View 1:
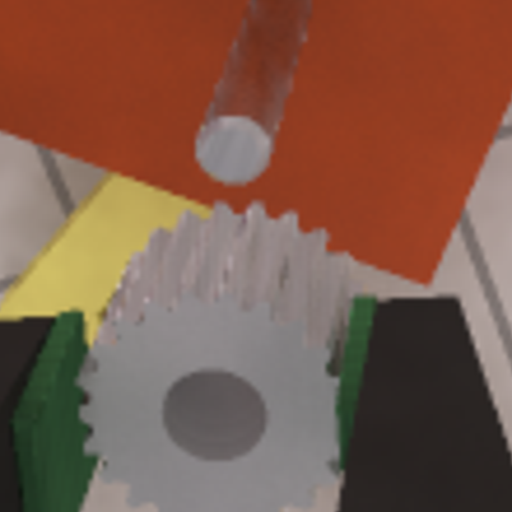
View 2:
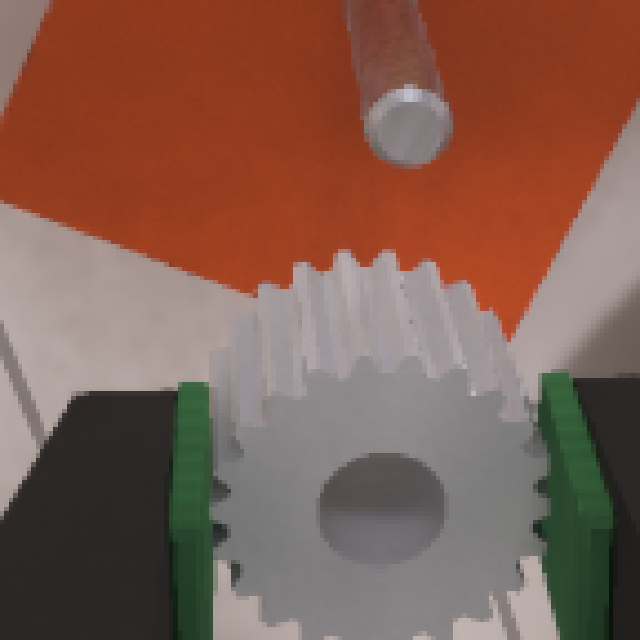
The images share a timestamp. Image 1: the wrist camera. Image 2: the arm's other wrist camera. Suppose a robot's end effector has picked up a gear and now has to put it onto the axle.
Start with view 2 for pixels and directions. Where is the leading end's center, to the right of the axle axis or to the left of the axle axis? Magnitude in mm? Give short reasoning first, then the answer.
Leading end at (360, 390), axle at (410, 132)
Gap along the axis ≈ 39.2 mm
Pushed straight on, it lands at (332, 163)
Its miss has a component of 82.1 px left
Scale that way ≈ 9.86 px/mm
Offset = 82.1 / 9.86 = 8.3 mm
Answer: 8.3 mm left
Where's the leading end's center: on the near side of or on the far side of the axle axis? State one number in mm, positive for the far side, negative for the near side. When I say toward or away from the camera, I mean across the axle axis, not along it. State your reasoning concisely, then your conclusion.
View 2: leading end at (360, 390), axle at (410, 132)
View 1: leading end at (244, 317), axle at (231, 154)
Let g be the gap along the axis, d the offset away from view 2's camera, and s the offset to the right in view 2
s ≈ -8.3 mm
In view 2 it looks 18.6 mm out along the axis: 0.44 g + 0.9 d + 0.05 s = 18.6
In view 1 it looks 13.8 mm out along the axis: 0.48 g - 0.75 d + 0.45 s = 13.8
Solving: g = 39.4 mm, d = 1.9 mm
Answer: 1.9
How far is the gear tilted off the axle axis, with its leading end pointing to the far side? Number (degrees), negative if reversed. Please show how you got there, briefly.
Leading end at (360, 390)
10 mm back along its center line: (374, 469)
If it were straight, that would be at (371, 471)
The difference has a component of 1.5 px to the near side
At about 11.8 px/mm, that's 1.5 / 11.8 = 0.1 mm
Its tail end leans asin(0.1 / 10) = 1° that way, so its leading end points to the far side
Answer: 1
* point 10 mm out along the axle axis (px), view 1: (216, 197)
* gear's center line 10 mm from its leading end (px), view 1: (224, 382)
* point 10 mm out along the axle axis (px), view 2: (421, 178)
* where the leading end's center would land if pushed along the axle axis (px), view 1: (296, 126)
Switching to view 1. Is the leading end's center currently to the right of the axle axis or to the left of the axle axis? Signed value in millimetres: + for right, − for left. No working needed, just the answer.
6.4
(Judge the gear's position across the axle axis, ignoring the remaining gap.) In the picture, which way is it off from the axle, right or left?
right
